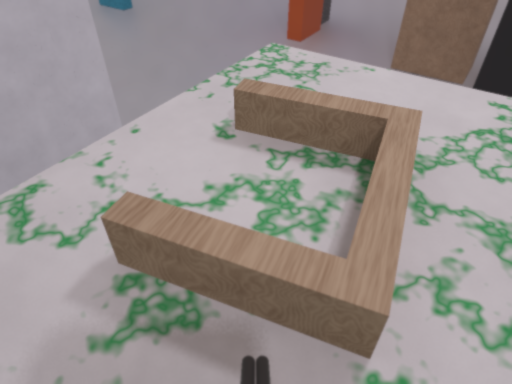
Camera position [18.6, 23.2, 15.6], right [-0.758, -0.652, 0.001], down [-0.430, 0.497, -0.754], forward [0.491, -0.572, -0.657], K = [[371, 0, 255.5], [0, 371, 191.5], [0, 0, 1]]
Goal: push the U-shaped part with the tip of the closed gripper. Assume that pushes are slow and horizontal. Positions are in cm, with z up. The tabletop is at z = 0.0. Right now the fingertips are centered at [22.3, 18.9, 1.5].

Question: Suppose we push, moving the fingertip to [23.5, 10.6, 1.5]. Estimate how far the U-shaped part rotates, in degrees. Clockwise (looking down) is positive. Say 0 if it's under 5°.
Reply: -10

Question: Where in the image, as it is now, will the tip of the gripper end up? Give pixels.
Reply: [343, 235]

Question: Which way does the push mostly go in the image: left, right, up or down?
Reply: up

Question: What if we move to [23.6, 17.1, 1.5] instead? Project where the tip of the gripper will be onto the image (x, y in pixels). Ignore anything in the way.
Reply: [260, 324]

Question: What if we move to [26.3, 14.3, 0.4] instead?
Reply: [254, 264]

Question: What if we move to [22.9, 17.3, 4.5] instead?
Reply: [273, 295]
